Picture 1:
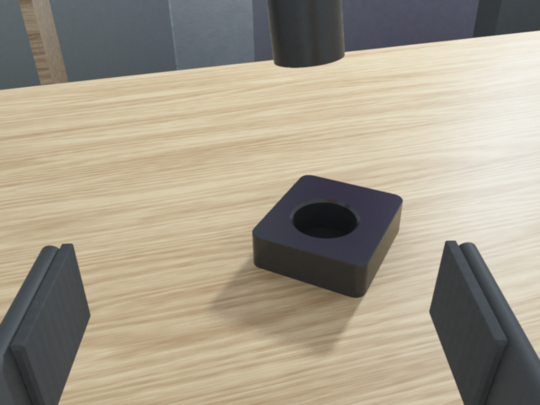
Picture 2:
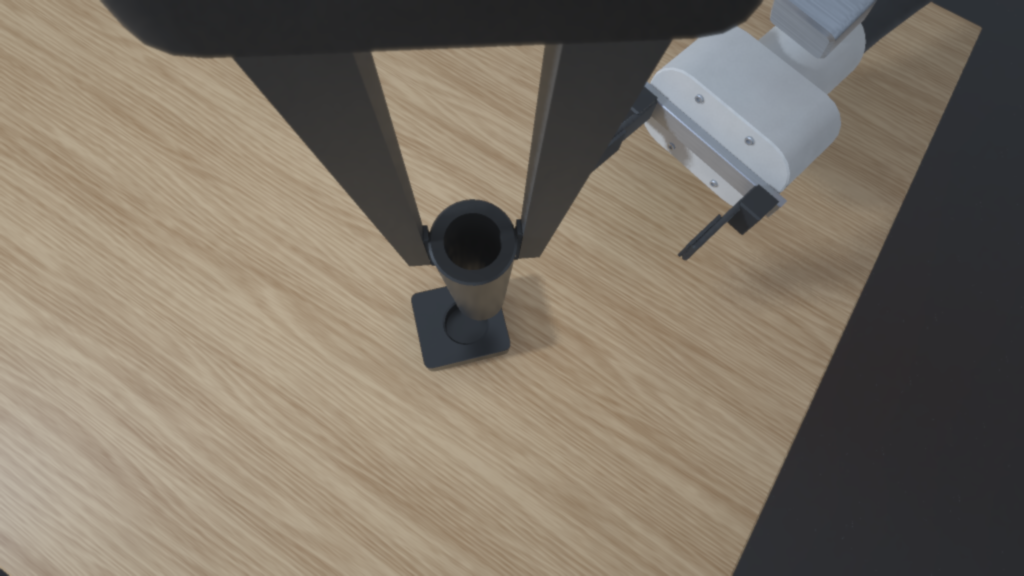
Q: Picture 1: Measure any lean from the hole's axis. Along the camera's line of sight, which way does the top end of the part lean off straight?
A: Away from the camera
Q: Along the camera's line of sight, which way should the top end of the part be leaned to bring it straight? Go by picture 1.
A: Toward the camera
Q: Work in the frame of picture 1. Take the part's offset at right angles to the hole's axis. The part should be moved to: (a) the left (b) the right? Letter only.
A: b
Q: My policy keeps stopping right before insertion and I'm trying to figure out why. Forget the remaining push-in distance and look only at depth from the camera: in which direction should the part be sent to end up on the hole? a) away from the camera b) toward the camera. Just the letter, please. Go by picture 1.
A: a
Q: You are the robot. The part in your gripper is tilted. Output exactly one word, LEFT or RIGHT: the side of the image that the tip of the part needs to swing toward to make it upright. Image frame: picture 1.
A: LEFT
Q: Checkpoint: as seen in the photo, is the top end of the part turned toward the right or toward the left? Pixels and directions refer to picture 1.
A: left
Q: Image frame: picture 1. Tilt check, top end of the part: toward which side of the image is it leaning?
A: Left
